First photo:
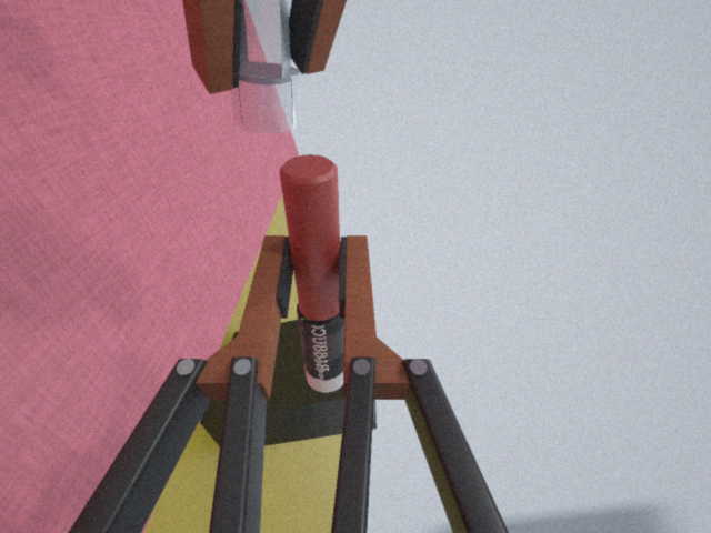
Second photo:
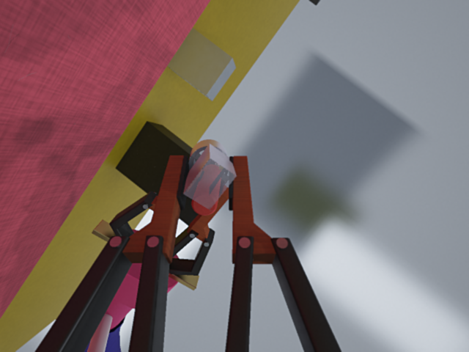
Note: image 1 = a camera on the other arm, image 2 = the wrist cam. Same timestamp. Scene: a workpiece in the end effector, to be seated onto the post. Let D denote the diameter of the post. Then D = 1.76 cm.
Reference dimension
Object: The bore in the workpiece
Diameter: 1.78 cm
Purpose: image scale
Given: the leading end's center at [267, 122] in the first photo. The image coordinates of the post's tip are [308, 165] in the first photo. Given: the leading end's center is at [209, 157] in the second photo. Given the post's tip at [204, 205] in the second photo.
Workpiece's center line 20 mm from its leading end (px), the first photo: [263, 59]
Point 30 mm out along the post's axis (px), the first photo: [298, 53]
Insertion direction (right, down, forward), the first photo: [0.00, 0.74, 0.67]
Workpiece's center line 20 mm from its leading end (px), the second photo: [209, 167]
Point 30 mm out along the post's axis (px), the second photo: [198, 230]
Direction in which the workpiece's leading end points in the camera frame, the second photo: [-0.10, -0.35, 0.93]
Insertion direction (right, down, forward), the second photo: [0.00, -0.36, 0.93]
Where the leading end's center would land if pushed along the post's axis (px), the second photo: [209, 156]
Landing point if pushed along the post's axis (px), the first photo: [268, 126]
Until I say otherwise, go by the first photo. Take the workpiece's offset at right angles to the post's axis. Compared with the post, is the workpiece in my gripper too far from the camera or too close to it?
It's too far from the camera.
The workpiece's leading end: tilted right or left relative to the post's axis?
Left
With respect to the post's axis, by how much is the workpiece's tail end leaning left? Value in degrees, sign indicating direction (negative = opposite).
-5
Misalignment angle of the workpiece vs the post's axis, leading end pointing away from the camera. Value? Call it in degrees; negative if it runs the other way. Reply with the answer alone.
-3
